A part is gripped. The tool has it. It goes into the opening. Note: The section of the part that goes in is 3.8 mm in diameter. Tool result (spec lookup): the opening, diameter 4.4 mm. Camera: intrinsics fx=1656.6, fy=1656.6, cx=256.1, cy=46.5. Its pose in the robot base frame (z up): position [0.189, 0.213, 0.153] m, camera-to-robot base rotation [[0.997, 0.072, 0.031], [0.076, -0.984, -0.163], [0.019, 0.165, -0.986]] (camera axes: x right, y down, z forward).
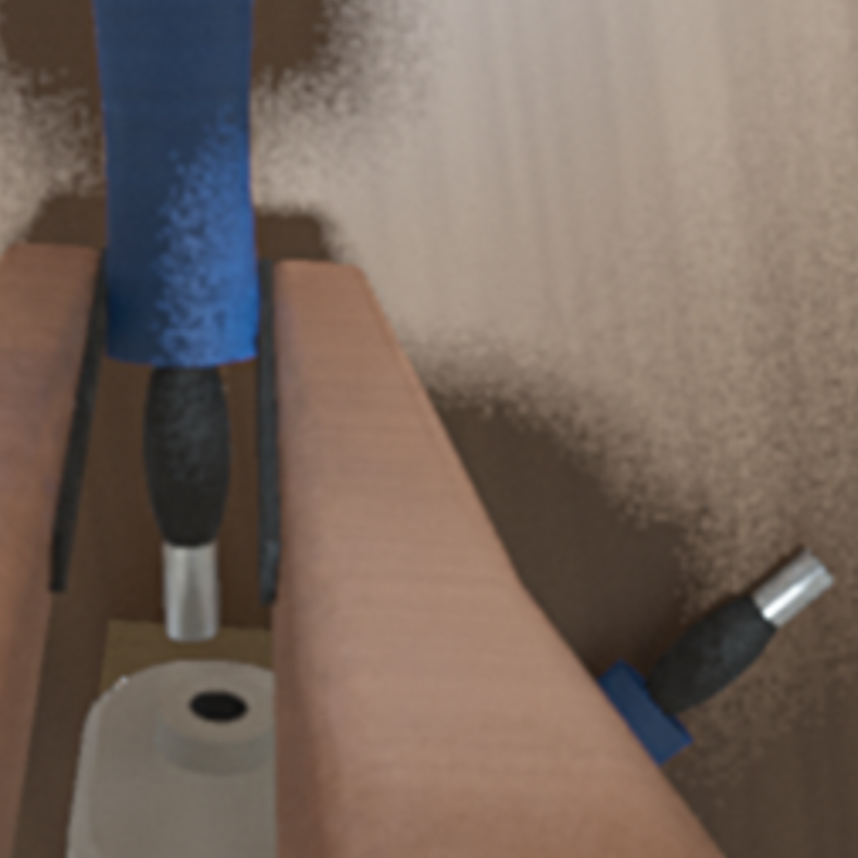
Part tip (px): [192, 628]
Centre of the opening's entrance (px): [218, 706]
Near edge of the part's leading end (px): [191, 642]
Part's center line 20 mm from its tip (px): [184, 364]
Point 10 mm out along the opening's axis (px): [228, 576]
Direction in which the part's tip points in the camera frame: [0.02, 0.99, 0.17]
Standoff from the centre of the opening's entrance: 5.1 mm
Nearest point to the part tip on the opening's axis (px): [223, 640]
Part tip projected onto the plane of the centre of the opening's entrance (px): [187, 693]
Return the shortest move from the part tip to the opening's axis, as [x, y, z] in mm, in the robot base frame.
[2.2, 0.0, 1.4]
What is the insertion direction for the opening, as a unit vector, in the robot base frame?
[0.00, -1.00, 0.00]
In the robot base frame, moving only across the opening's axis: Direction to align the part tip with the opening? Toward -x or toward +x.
+x
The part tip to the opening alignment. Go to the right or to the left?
Right
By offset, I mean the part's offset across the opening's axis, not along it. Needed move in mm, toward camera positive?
1.4 mm
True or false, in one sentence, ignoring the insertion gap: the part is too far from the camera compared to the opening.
True, it is too far from the camera.
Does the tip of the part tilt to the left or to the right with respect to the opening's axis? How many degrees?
6° right
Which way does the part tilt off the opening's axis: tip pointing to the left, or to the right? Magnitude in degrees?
6° right
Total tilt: 6°
